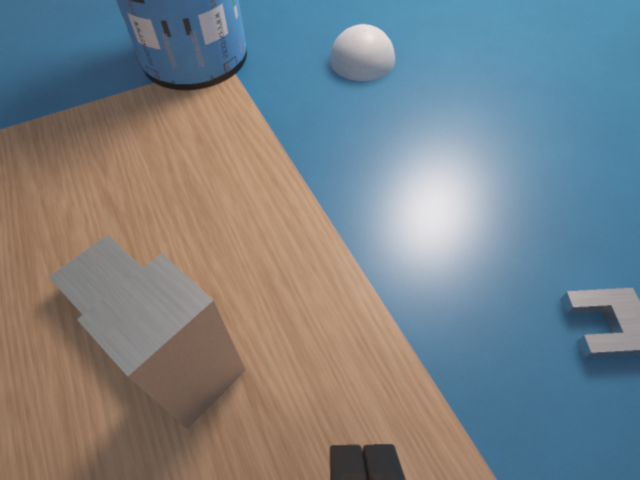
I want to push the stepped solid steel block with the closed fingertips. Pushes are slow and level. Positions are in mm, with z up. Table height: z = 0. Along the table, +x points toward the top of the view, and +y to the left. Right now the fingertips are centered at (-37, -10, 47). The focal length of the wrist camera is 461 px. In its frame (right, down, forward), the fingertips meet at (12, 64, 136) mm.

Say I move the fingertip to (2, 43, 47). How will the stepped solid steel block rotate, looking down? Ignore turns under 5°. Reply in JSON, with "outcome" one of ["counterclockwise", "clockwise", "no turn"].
{"outcome": "no turn"}
